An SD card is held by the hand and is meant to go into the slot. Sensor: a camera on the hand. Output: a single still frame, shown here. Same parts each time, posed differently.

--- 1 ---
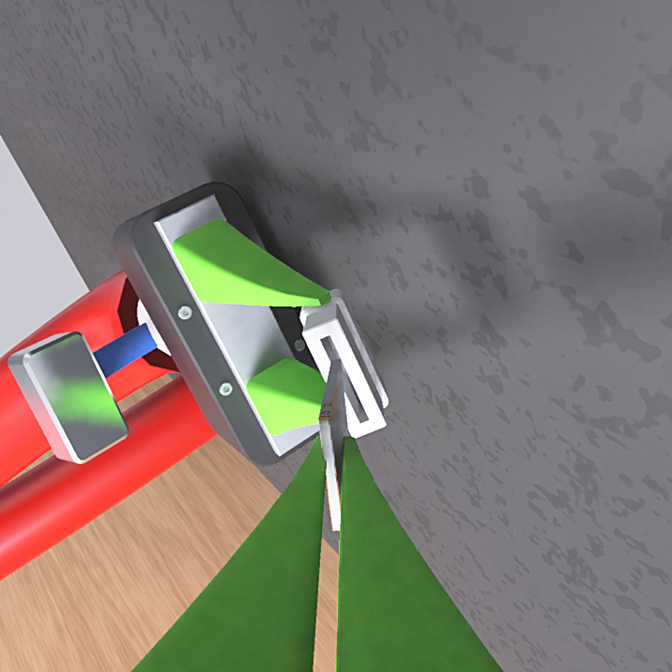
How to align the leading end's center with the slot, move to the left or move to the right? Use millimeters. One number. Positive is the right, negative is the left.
0.8

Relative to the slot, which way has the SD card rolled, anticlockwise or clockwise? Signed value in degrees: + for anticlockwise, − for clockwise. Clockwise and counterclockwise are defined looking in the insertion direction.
-17

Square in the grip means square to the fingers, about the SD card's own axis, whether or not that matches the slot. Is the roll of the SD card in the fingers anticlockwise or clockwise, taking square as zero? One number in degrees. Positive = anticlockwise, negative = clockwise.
10

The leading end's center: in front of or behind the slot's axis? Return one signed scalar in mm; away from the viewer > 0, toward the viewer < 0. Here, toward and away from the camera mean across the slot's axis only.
3.0

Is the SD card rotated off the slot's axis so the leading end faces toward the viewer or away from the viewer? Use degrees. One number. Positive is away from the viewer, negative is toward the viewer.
0

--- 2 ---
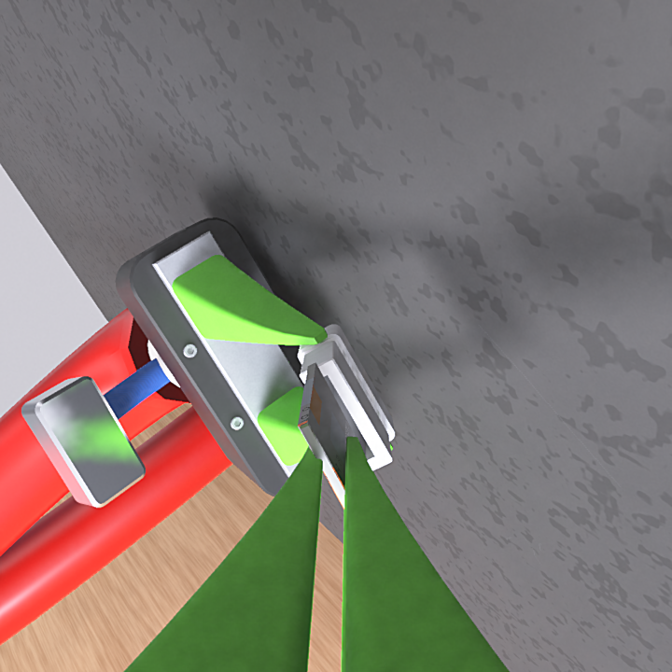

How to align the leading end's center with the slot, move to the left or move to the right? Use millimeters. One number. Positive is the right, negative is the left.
3.0

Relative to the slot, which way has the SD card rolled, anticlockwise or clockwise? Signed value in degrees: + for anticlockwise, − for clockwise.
-2

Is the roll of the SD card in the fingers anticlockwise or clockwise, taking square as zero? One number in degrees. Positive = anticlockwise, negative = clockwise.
30

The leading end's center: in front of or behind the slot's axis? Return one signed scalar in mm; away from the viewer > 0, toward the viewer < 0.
-4.9

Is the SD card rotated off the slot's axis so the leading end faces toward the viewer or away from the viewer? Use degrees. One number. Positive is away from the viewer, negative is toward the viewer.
0

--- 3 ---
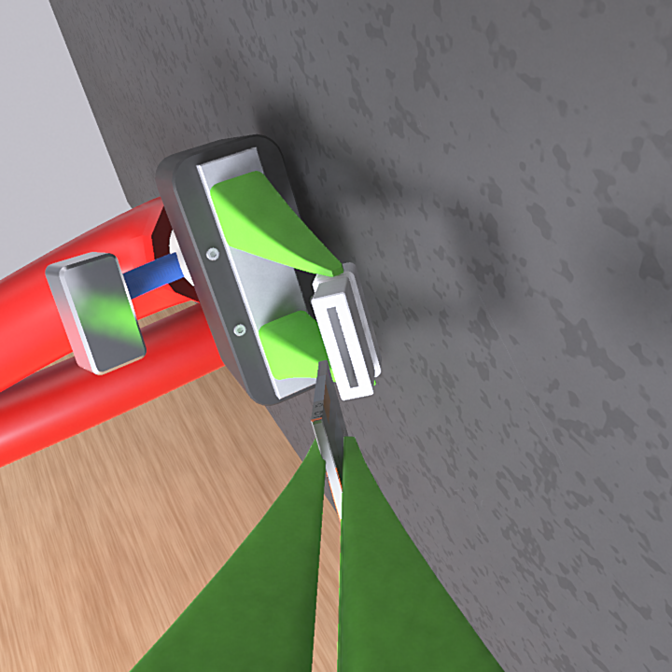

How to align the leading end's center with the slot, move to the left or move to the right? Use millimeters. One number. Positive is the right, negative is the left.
-1.5

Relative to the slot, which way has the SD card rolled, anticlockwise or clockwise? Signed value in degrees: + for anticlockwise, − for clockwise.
-1

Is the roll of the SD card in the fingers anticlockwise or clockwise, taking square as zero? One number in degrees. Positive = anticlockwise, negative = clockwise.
18

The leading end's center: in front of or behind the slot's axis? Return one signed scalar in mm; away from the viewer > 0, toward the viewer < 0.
2.3

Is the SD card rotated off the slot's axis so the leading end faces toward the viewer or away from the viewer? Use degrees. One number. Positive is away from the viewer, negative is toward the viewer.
6

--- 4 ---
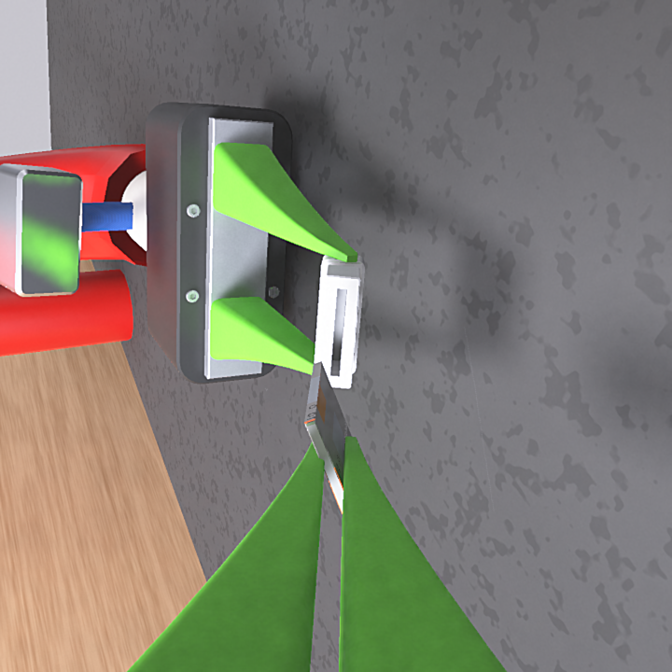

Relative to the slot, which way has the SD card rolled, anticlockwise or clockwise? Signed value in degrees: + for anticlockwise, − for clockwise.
25

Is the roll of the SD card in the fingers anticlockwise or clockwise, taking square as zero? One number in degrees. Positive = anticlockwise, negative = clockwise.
24

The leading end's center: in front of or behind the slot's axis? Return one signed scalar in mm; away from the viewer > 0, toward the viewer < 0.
10.2

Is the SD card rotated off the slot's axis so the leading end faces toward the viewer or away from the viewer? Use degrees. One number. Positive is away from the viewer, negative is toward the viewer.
0

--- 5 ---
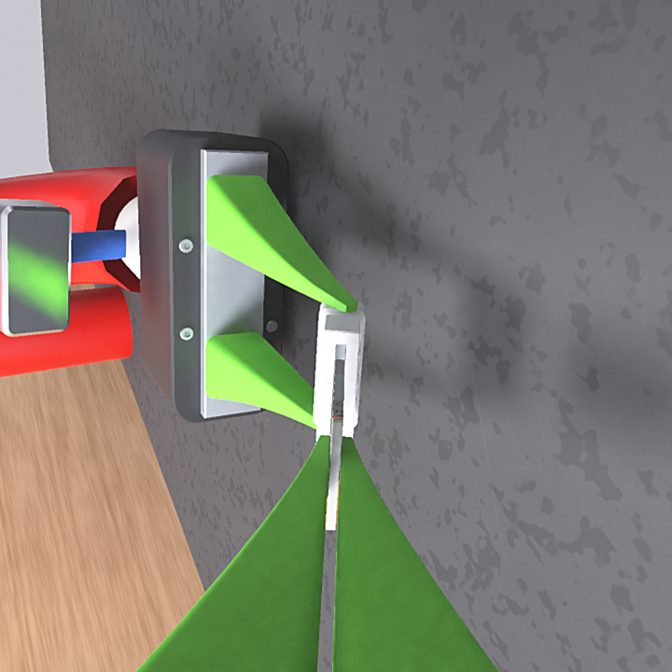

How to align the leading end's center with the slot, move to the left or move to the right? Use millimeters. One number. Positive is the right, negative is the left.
0.0

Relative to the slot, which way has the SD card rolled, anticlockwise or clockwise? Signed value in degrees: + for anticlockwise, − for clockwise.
0

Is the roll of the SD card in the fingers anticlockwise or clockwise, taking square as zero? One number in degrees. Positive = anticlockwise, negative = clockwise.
0

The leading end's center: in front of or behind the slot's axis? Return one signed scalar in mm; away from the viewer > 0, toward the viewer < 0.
0.0

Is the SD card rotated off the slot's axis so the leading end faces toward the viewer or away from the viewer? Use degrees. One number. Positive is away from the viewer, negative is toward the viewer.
0

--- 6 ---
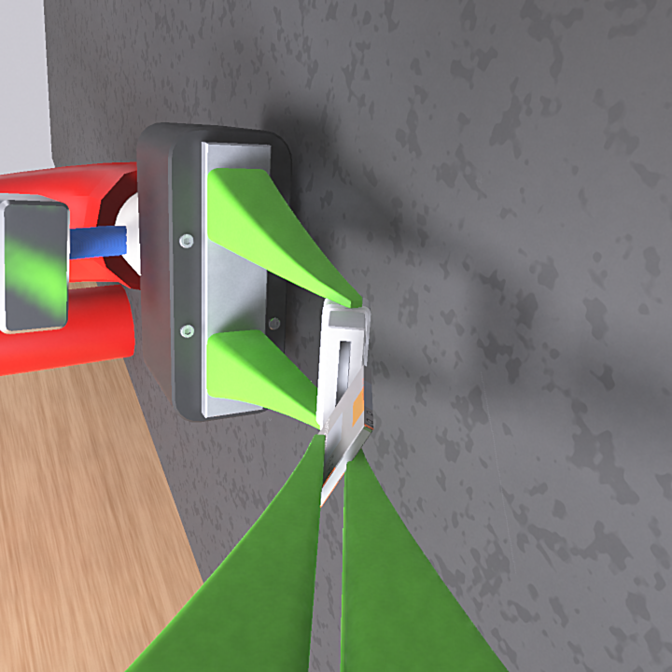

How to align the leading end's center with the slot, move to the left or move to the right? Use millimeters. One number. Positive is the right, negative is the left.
0.2

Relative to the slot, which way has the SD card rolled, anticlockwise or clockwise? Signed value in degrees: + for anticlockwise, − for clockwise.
-27

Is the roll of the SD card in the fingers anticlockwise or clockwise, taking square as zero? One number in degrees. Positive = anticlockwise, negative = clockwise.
-27

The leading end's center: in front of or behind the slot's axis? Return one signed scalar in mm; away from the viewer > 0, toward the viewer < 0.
2.7

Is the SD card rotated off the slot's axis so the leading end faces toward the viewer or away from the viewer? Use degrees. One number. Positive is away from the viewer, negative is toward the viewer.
0

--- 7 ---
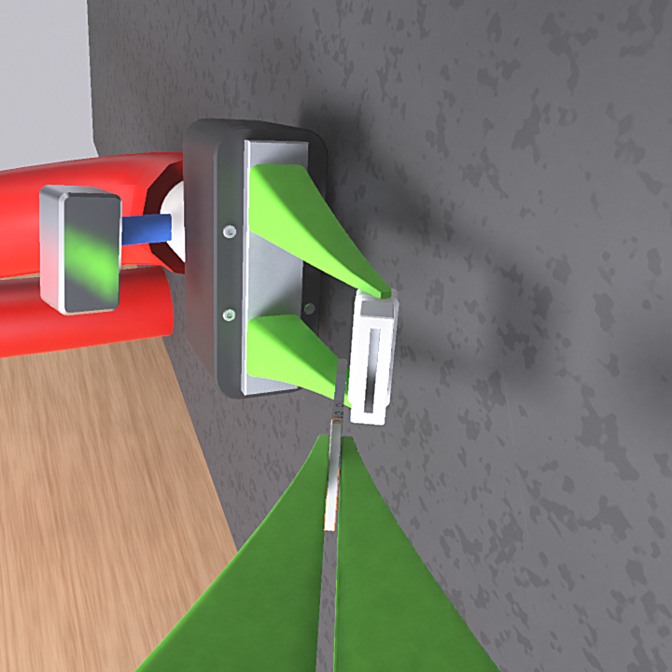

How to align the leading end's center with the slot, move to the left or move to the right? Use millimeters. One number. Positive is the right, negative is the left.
7.1

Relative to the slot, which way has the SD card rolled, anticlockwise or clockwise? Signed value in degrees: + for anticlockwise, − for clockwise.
0

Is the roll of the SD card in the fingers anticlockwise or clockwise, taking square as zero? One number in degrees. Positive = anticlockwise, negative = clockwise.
0

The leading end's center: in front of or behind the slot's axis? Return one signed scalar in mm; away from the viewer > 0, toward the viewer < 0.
0.0

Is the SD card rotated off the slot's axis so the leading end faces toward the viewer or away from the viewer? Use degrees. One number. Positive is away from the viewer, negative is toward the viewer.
1

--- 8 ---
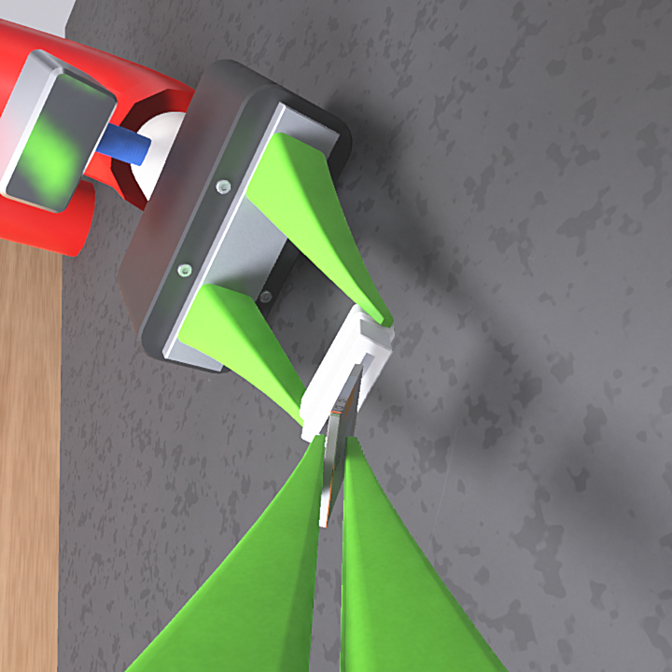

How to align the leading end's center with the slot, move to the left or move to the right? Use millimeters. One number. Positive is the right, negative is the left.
-1.6

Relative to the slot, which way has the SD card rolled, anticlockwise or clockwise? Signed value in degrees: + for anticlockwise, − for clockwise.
21

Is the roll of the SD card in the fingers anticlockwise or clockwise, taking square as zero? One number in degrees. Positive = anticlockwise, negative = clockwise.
-3

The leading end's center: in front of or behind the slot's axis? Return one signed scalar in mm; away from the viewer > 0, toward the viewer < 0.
1.1

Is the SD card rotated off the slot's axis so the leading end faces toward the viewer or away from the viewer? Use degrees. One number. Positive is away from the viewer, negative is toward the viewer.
4
